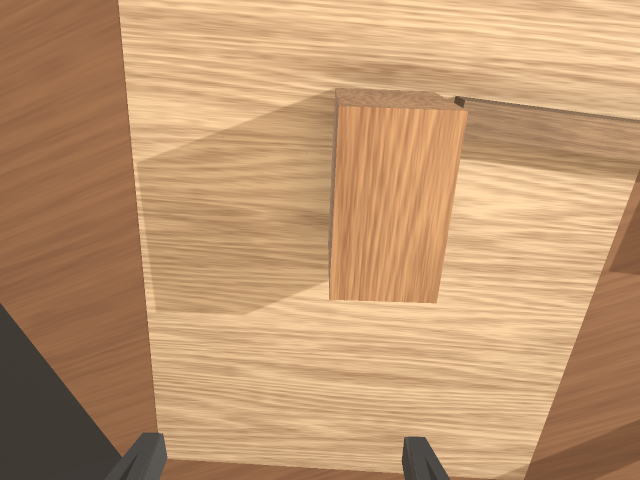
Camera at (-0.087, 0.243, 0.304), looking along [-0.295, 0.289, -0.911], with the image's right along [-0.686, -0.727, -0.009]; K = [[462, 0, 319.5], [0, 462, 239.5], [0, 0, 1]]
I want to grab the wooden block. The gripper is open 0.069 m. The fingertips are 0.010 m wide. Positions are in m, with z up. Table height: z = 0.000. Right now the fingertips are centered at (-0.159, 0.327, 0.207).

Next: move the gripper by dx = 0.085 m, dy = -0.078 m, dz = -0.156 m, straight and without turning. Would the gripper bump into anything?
No

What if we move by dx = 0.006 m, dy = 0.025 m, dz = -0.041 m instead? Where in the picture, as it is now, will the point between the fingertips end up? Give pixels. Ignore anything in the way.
(235, 382)

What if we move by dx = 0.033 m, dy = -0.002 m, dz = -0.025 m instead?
(220, 324)

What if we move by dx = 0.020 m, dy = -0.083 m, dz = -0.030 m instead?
(448, 180)
